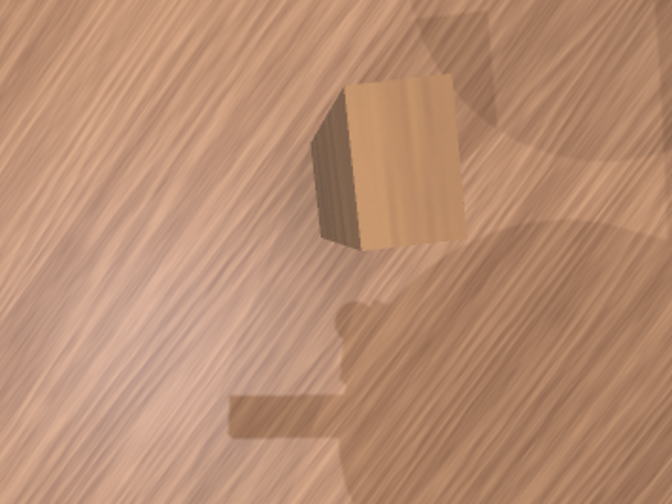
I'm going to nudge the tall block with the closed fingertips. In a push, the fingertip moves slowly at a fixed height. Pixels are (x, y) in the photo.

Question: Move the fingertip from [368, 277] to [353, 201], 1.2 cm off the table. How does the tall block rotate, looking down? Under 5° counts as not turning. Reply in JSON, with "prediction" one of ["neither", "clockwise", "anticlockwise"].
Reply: {"prediction": "neither"}
